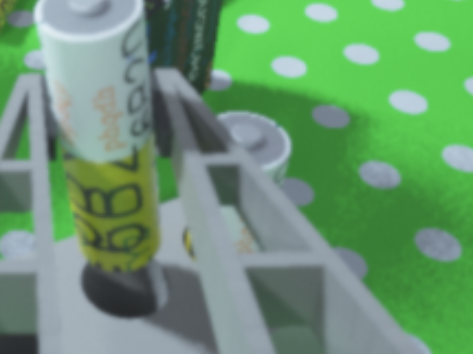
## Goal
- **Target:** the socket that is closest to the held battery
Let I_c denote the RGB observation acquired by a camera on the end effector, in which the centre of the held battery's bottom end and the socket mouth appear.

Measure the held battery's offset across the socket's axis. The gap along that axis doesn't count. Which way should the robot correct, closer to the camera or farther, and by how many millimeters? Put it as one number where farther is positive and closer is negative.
-1.0 mm
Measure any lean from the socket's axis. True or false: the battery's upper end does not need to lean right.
false
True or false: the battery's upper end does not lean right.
true
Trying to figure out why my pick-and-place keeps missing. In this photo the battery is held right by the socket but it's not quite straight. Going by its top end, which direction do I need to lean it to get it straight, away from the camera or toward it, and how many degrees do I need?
Away from the camera, 4°
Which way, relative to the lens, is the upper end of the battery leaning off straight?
Toward the lens
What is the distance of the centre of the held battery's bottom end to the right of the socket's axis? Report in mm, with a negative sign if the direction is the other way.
-1.5
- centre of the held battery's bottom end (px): (119, 238)
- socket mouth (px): (124, 281)
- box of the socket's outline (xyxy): [80, 247, 170, 319]
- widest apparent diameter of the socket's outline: 91 px
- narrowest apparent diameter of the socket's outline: 71 px
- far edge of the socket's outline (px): (127, 247)
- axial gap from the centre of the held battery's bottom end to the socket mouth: 10.1 mm
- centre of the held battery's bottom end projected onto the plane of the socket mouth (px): (117, 276)
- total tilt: 8°
